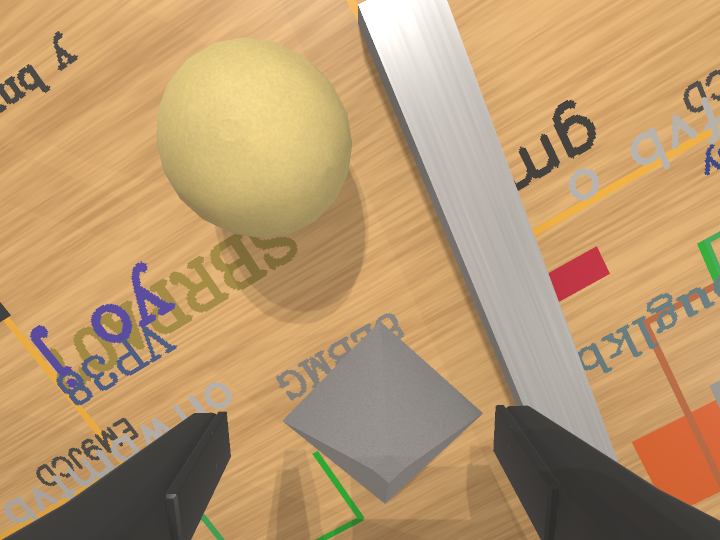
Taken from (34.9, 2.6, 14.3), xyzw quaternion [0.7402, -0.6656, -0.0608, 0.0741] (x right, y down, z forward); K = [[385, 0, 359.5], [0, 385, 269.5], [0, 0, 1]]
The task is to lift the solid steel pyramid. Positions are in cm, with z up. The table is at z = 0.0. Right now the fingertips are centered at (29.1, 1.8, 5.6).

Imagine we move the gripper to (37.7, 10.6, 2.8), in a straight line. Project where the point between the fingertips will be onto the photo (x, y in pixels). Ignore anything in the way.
(74, 57)

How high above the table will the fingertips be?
2.8 cm

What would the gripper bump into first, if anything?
The ball

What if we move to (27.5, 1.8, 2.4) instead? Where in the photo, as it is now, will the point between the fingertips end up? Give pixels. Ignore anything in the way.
(355, 415)

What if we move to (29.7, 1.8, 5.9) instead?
(364, 413)

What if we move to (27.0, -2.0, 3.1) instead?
(470, 452)

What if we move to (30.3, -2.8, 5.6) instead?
(554, 404)
